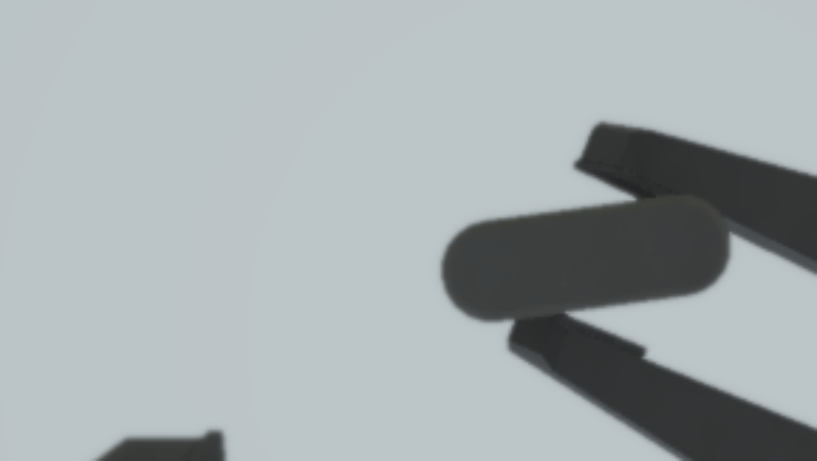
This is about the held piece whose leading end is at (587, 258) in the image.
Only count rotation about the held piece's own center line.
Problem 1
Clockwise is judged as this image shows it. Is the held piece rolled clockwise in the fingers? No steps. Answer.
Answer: No
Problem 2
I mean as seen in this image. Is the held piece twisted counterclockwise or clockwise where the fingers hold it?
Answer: Counterclockwise
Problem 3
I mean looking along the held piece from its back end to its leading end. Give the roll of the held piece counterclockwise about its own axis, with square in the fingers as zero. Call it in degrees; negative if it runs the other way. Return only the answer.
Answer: -30
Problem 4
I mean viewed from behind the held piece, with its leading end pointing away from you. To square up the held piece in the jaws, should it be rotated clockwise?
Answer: No
